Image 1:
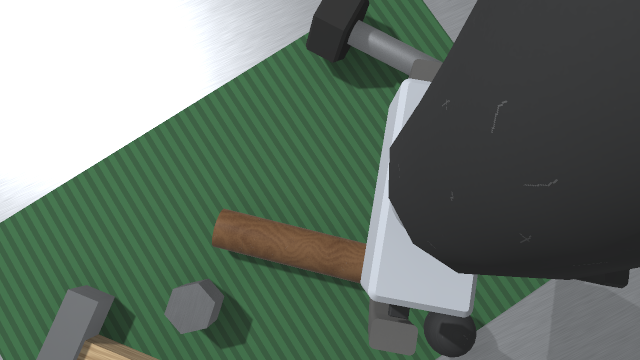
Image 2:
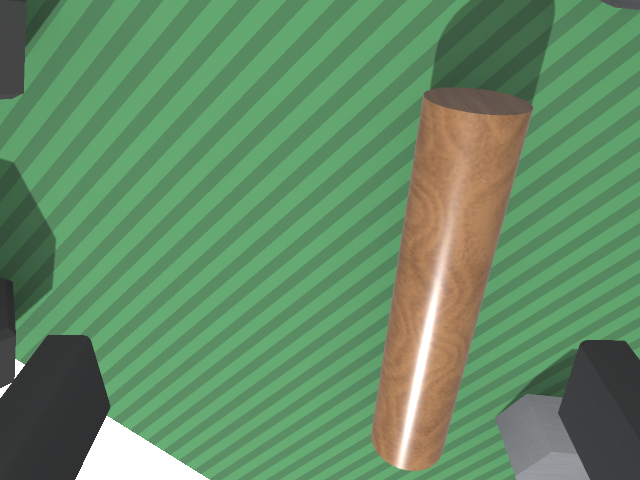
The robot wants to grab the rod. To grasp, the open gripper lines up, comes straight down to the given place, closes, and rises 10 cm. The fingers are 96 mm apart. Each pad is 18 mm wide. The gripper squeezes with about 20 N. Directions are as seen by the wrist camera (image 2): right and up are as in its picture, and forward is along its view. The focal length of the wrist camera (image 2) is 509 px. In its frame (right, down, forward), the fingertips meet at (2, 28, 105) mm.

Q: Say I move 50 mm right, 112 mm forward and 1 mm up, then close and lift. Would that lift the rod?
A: Yes.

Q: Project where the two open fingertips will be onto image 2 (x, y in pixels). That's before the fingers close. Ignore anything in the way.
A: (329, 302) and (555, 304)
